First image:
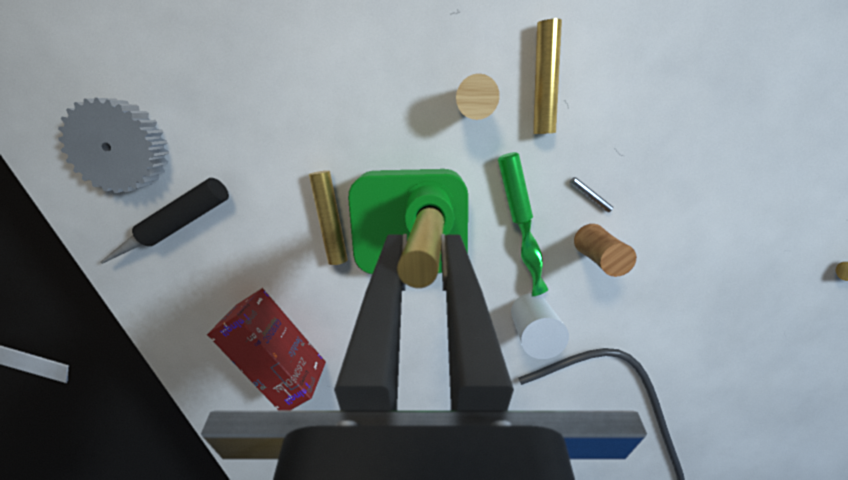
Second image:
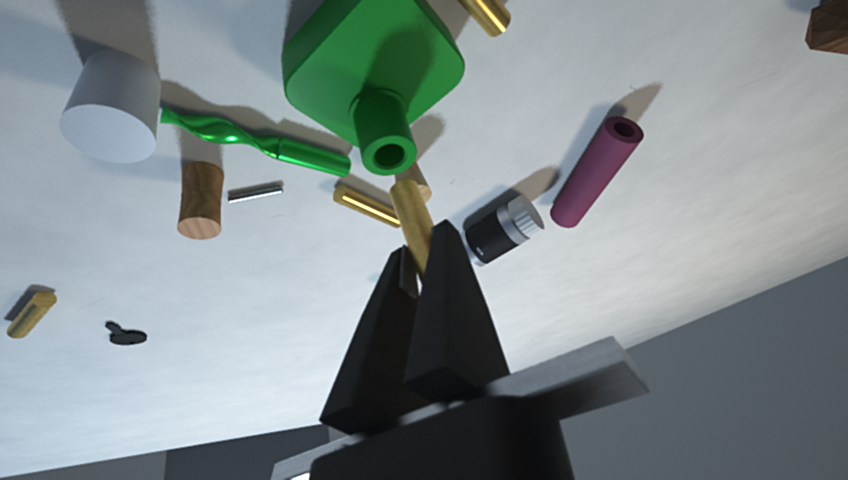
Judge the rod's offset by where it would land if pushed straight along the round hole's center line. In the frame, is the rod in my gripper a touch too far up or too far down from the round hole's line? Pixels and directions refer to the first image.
up
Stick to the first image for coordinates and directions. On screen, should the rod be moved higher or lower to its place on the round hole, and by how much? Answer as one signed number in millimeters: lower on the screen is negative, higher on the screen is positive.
-3.4 mm
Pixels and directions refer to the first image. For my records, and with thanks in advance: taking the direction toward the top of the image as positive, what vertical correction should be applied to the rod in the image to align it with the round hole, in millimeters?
-3.4 mm
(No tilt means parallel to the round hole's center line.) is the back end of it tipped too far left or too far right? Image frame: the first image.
left
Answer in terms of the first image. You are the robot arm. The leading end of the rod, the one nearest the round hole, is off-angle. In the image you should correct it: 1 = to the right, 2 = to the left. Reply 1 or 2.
2
